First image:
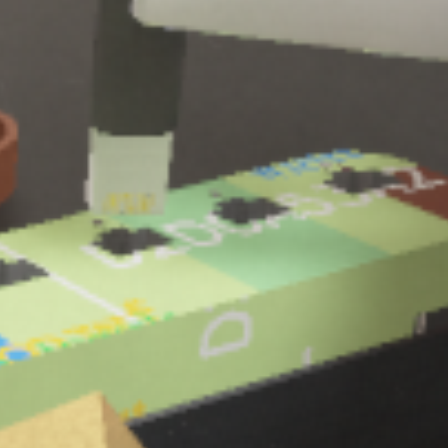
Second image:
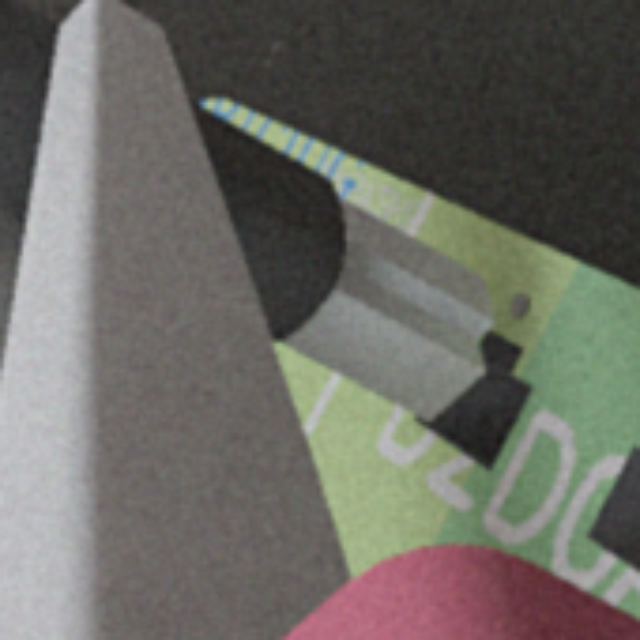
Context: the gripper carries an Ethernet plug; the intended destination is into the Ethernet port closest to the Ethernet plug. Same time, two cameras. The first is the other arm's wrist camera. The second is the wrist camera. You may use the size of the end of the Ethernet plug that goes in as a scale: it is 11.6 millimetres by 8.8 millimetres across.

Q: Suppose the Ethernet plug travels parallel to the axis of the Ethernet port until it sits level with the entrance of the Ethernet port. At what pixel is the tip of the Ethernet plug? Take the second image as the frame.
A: (494, 370)

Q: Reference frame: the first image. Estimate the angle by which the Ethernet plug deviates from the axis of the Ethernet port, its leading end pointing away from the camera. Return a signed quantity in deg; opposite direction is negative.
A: +1

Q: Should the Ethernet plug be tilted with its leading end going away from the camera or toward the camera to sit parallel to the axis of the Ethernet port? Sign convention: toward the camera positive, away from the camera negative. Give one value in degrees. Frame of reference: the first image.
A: +1

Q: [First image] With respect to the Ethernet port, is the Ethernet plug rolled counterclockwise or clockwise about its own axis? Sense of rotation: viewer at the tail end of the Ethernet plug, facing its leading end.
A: clockwise

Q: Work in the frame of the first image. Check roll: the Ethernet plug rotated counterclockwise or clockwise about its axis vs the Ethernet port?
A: clockwise

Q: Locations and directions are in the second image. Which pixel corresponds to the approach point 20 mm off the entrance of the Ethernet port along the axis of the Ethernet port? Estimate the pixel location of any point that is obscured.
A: (276, 295)

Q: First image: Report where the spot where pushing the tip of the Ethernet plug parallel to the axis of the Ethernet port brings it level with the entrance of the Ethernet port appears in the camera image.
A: (122, 234)

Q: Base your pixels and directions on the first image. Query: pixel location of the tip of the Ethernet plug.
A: (124, 207)

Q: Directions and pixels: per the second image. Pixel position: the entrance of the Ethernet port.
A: (471, 404)

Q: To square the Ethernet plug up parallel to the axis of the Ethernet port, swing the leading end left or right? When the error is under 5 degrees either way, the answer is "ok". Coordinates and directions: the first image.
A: ok

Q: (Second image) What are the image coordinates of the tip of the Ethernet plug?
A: (446, 343)

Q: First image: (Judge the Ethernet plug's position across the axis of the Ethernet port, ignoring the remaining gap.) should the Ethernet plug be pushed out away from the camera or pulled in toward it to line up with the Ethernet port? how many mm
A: pulled in toward the camera, 2.8 mm

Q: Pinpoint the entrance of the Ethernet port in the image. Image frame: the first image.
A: (132, 241)

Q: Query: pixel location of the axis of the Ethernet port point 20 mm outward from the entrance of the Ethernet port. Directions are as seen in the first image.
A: (142, 130)

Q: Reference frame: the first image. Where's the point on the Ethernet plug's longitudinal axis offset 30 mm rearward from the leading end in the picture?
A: (140, 37)

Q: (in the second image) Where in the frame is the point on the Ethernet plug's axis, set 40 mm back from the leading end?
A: (30, 115)

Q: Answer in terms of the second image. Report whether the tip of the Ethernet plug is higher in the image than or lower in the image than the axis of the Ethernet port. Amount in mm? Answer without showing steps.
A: higher, 3.2 mm

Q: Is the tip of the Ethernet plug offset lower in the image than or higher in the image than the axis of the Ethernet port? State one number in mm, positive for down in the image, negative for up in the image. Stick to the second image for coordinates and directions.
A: -3.2

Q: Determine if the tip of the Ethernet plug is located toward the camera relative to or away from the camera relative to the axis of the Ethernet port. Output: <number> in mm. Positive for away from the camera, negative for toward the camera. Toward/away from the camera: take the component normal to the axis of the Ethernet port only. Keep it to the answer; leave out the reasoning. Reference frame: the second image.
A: -0.6

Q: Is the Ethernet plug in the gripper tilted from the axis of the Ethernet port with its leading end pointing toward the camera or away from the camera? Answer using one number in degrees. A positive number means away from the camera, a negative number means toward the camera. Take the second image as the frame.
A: 0
